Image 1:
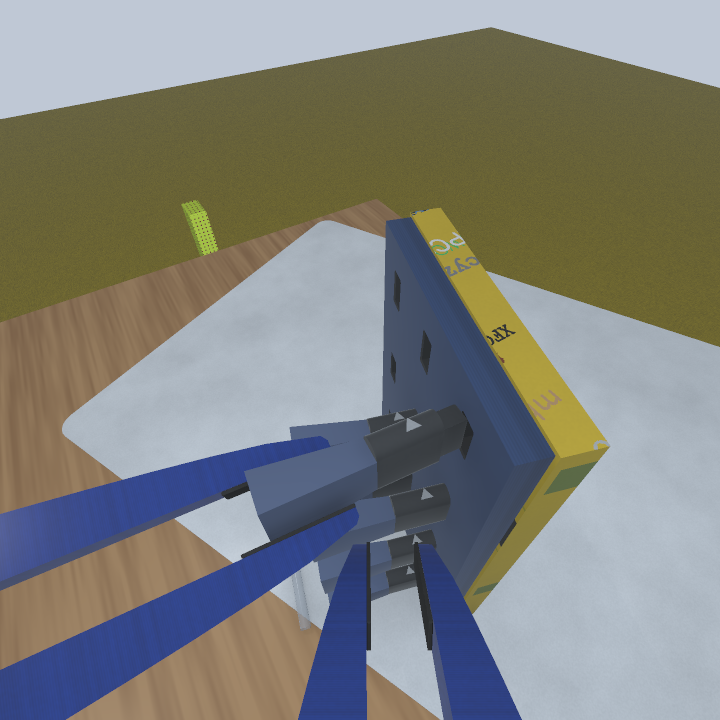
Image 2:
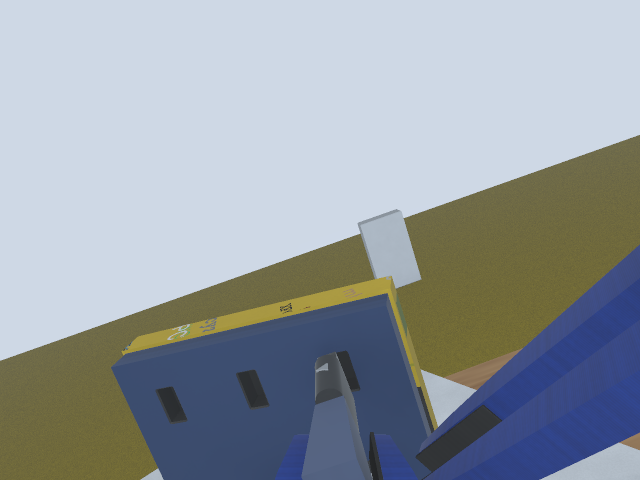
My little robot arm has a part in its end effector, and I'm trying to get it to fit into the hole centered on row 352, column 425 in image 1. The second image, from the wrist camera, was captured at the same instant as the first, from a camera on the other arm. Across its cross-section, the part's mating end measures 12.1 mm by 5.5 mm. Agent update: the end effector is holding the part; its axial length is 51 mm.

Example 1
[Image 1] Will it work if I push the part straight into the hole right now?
Not yet. Tilt the part's tail end 9° toward the top of the picture and 7° away from the viewer, pivoting on its tip. Roll it 2° clockwise, as seen from its tail end. Shift the part 21.2 mm toward the top of the picture and 16.8 mm away from the viewer. Then slide it straight in.

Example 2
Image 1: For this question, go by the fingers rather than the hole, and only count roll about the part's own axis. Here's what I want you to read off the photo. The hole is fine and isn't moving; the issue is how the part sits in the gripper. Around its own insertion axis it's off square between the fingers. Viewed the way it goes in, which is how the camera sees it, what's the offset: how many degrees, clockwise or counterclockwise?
21 degrees counterclockwise
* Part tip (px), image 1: (458, 426)
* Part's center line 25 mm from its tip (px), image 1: (368, 464)
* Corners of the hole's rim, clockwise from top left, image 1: (423, 330), (430, 345), (426, 374), (420, 359)
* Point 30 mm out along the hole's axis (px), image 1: (325, 372)
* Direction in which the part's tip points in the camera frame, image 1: [0.90, -0.33, 0.27]
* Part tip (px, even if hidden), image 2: (333, 371)
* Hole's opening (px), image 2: (252, 389)
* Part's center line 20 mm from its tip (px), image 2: (337, 410)
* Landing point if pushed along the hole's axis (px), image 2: (334, 370)
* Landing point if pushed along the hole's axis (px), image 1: (460, 425)

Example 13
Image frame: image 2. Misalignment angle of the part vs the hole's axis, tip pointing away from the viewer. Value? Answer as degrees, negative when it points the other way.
8

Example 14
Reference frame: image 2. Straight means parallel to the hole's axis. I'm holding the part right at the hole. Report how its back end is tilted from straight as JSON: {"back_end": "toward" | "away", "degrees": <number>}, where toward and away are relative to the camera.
{"back_end": "toward", "degrees": 8}

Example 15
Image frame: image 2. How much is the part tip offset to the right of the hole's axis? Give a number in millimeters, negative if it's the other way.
20.3

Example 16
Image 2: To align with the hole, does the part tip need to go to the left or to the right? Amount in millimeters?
20.3 mm left
